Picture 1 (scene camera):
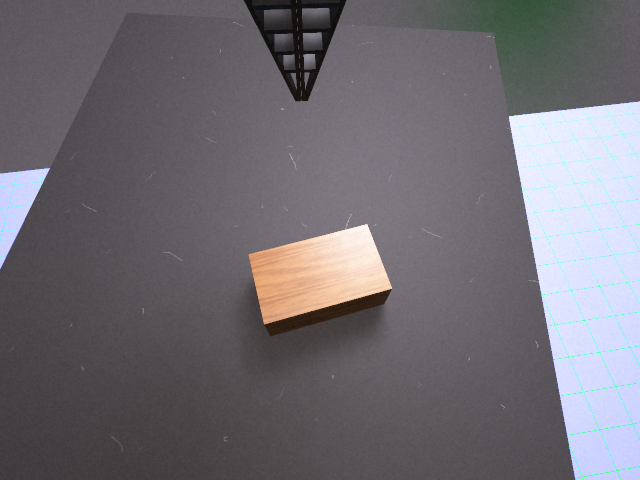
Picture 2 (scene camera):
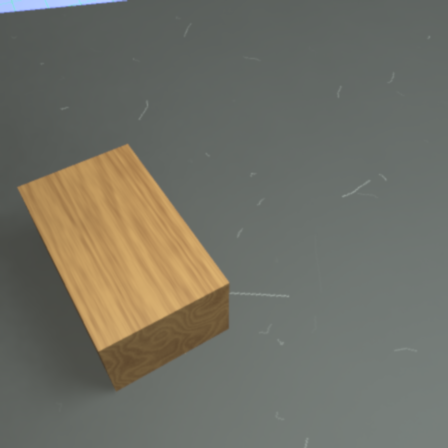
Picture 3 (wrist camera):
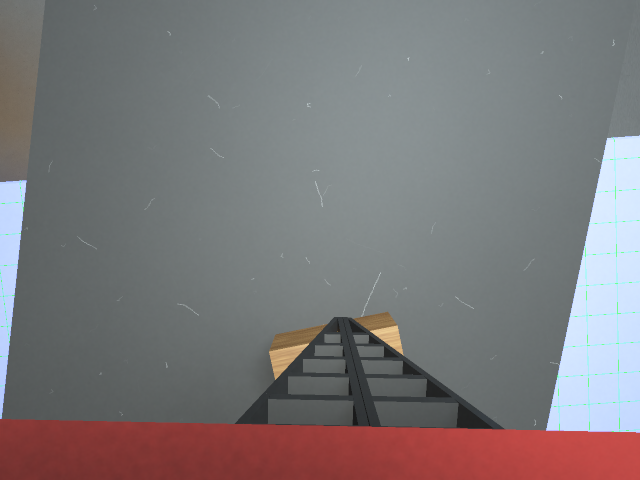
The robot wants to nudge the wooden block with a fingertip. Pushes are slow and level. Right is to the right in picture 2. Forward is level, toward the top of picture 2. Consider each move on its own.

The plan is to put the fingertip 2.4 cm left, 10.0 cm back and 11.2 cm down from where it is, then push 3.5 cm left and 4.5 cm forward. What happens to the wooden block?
It slides, and turns clockwise by about 15° (seen from above).

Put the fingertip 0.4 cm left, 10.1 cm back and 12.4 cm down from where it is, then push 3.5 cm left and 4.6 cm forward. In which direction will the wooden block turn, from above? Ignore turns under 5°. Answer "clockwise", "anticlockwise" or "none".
none

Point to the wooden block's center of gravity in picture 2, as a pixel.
(122, 257)
